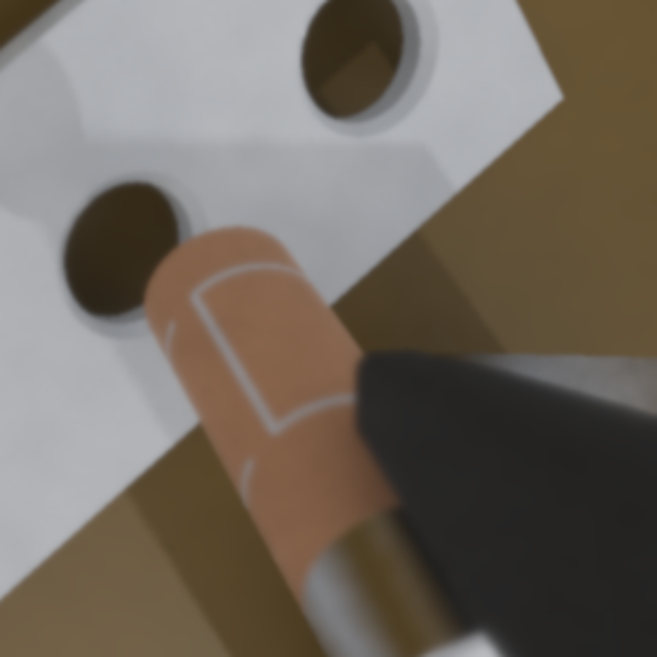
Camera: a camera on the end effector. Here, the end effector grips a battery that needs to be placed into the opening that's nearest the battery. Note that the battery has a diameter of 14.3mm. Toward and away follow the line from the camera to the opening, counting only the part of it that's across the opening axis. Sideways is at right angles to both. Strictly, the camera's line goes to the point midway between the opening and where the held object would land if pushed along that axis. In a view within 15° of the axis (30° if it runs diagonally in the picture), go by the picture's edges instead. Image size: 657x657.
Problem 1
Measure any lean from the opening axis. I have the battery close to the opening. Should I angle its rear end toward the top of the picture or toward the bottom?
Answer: Top
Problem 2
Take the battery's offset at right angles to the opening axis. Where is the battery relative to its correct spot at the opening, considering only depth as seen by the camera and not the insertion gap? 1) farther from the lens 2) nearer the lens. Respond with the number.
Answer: 1
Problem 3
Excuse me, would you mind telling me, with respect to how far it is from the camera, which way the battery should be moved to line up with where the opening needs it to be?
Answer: Nearer the camera
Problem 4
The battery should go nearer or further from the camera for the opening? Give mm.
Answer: Nearer, 0.8 mm.
